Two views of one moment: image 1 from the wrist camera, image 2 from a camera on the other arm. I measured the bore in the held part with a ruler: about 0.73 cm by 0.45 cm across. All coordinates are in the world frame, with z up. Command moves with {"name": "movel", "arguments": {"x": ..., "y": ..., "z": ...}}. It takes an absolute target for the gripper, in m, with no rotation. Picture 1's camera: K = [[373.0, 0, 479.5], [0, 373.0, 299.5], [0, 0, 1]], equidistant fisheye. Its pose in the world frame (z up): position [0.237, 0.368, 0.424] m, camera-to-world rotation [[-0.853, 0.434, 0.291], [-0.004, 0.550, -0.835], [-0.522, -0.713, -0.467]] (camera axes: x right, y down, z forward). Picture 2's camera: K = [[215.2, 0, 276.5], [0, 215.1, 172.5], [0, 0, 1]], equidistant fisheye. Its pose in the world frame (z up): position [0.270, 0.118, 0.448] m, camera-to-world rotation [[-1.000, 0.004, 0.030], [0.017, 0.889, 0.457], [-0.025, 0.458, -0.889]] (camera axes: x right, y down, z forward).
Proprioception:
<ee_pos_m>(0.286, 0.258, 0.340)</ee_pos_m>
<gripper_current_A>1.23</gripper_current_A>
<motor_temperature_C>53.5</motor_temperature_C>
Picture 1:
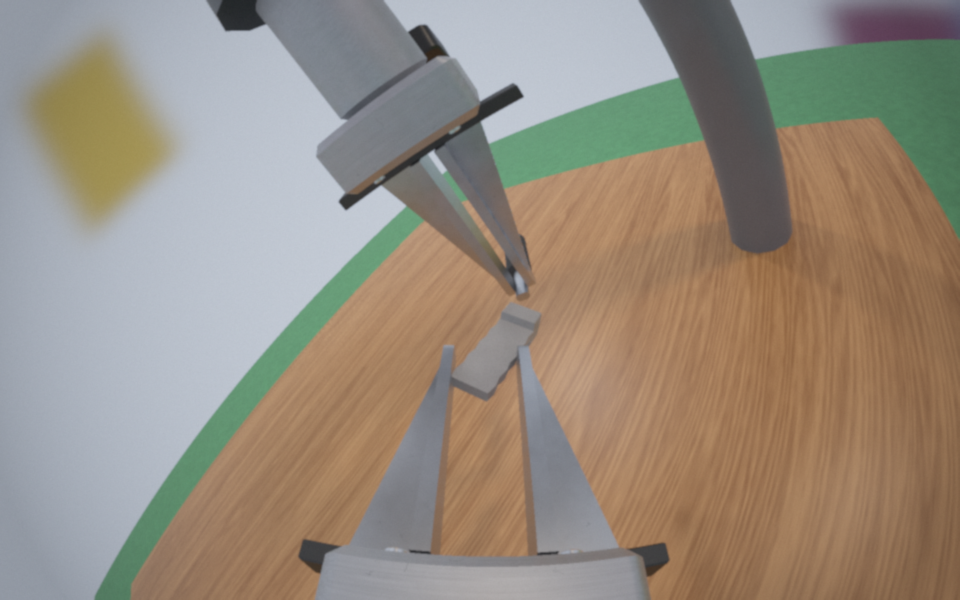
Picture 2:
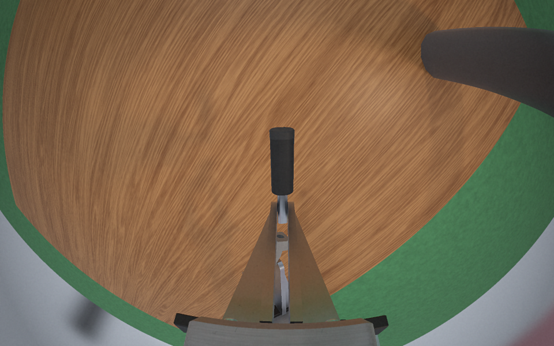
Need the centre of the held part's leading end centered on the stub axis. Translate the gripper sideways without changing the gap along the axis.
{"name": "movel", "arguments": {"x": 0.284, "y": 0.258, "z": 0.341}}
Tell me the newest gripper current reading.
1.23 A
